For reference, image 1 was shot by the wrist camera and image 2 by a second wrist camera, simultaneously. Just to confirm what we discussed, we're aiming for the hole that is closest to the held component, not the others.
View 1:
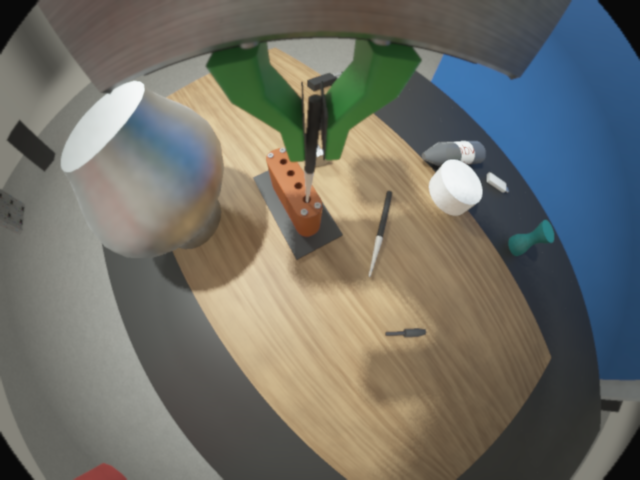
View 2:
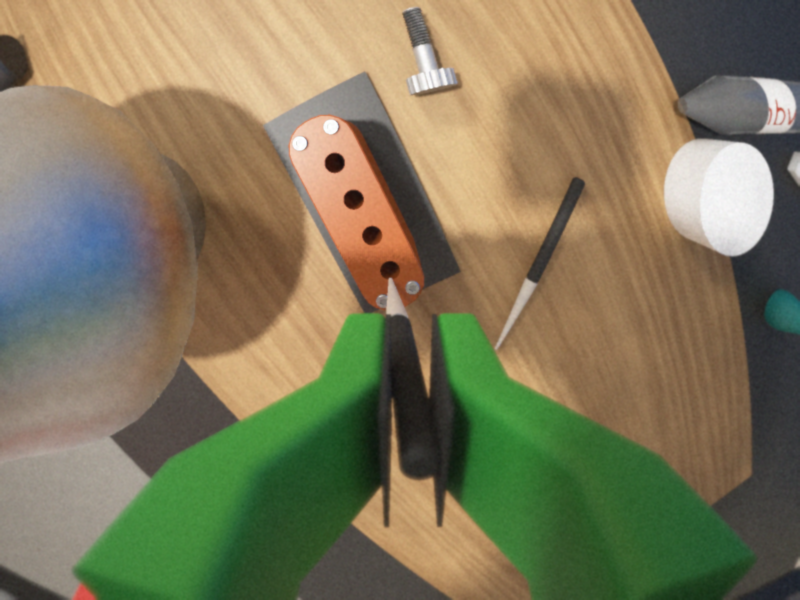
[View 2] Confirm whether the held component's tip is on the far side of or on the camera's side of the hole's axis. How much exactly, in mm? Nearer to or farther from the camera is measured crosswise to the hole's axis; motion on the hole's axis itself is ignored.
far side, 2.8 mm
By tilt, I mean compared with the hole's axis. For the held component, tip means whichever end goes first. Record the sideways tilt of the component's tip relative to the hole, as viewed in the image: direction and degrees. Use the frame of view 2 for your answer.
Left, 2°
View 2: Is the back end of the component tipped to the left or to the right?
right
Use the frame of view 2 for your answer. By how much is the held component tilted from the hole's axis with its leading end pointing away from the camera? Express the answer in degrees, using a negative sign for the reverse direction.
2
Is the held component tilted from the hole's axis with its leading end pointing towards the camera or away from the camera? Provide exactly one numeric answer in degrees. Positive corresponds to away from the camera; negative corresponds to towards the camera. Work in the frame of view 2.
2
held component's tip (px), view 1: (307, 201)
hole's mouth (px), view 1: (306, 199)
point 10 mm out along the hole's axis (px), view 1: (306, 192)
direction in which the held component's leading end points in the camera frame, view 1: [-0.08, 0.32, 0.94]
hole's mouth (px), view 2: (390, 270)
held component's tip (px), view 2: (390, 279)
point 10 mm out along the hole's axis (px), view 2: (390, 280)
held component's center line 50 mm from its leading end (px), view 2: (401, 347)
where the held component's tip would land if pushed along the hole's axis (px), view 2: (390, 278)
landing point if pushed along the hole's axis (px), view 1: (307, 202)
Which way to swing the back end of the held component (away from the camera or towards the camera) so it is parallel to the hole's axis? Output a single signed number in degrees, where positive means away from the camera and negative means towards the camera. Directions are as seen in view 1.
-2
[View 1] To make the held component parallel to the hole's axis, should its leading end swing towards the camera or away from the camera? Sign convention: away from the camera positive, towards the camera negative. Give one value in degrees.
2
